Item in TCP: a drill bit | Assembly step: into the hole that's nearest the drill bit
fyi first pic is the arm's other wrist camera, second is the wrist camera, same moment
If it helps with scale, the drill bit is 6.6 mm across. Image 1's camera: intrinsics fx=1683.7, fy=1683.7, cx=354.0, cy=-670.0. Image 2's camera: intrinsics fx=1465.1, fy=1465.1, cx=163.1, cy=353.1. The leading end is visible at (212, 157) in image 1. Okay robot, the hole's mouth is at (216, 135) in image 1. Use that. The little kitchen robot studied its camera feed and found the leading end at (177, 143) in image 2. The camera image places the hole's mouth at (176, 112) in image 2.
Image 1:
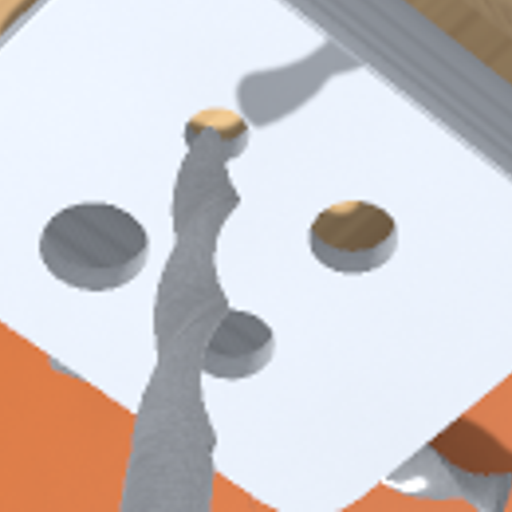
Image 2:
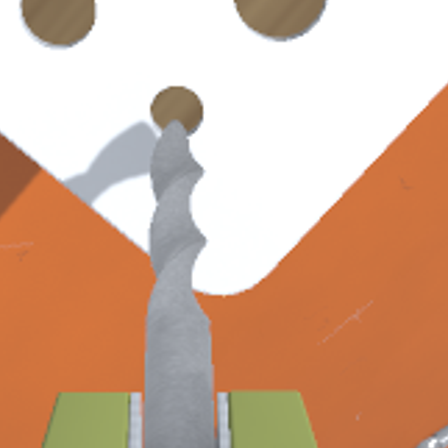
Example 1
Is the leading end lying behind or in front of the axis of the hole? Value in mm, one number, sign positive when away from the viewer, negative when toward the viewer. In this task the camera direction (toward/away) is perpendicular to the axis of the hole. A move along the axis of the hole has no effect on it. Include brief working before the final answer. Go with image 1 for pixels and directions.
Image 1: leading end at (212, 157), hole at (216, 135)
Image 2: leading end at (177, 143), hole at (176, 112)
Let g be the gap along the axis, d the offset away from image 1's camera, and s the offset to the right in image 1
s ≈ -0.3 mm
In image 1 it looks 2.0 mm out along the axis: 0.67 g + 0.74 d = 2.0
In image 2 it looks 3.8 mm out along the axis: 0.21 g - 0.98 d - 0.03 s = 3.8
Solving: g = 5.9 mm, d = -2.6 mm
So: -2.6
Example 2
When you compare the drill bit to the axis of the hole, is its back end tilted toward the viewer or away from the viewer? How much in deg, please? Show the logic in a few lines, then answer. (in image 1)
Leading end at (212, 157)
30 mm back along its center line: (186, 353)
If it were straight, that would be at (187, 425)
The difference has a component of 64.1 px toward the viewer
At about 9.38 px/mm, that's 64.1 / 9.38 = 6.8 mm
Its back end leans asin(6.8 / 30) = 13° that way, so its leading end points away from the viewer
So: Toward, 13°
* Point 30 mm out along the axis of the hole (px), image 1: (194, 387)
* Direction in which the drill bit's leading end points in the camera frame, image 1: [-0.01, -0.05, 1.00]
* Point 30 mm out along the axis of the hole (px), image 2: (175, 172)
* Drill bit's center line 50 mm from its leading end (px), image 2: (178, 378)
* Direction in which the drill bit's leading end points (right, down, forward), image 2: [0.01, -0.57, 0.82]
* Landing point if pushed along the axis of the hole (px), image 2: (177, 132)
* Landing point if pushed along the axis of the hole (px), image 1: (215, 114)
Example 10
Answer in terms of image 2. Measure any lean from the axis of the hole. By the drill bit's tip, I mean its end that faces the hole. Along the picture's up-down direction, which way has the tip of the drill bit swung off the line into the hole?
Upward
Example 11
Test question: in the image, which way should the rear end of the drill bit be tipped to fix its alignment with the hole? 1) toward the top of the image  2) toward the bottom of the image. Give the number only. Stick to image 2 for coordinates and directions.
1
